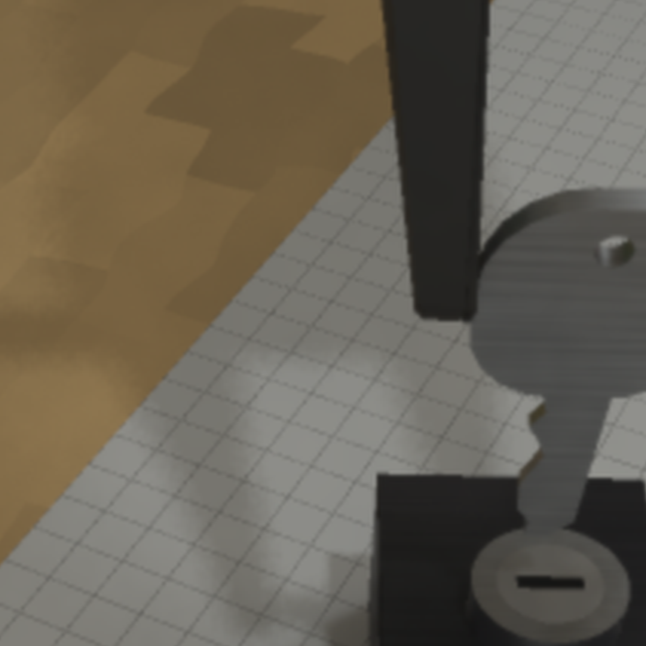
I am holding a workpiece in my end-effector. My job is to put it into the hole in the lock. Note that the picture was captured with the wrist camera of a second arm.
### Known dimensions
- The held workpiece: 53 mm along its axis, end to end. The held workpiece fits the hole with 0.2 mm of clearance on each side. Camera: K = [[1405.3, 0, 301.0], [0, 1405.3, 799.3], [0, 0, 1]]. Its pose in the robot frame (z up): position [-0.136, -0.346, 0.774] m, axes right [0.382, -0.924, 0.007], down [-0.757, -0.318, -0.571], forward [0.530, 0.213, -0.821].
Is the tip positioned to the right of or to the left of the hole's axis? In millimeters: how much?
Left, 3 mm
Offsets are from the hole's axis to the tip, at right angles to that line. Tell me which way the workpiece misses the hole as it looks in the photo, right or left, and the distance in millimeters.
Left, 3 millimeters
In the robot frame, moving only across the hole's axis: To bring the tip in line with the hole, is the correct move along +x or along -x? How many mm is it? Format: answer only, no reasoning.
+x, 2 mm
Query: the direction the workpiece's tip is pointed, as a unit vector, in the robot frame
[0.14, 0.07, -0.99]
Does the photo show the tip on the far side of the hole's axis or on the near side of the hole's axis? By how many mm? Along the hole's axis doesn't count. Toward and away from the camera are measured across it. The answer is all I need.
Near side, 1 mm
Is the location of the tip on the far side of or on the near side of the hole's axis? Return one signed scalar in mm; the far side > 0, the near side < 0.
-1
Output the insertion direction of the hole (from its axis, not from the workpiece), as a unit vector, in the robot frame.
[0.00, 0.00, -1.00]
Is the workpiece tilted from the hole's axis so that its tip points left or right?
Left
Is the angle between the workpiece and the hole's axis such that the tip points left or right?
Left
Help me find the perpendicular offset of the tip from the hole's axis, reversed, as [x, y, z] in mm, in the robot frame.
[1.9, -3.2, 0.0]
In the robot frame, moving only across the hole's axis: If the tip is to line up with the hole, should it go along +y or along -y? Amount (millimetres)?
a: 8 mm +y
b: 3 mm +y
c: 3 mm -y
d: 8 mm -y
c
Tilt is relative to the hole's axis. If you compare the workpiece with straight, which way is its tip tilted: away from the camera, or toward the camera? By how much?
Away from the camera, 8.7 degrees
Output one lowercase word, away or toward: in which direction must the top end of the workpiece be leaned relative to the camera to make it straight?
away
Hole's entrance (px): (550, 582)
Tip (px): (535, 529)
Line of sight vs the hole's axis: 44.6°
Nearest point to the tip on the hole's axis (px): (562, 526)
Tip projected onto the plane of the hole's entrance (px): (524, 585)
